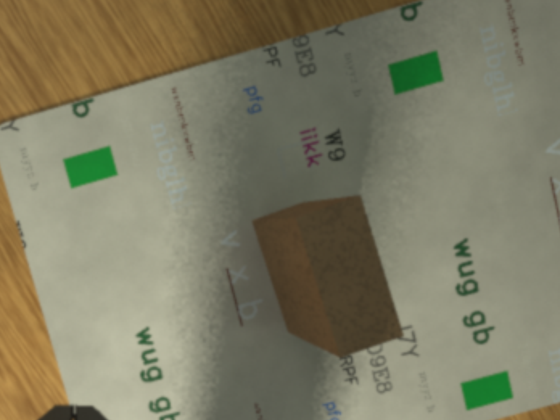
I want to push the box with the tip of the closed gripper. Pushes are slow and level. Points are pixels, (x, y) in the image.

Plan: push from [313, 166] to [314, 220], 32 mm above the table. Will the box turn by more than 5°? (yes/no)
no
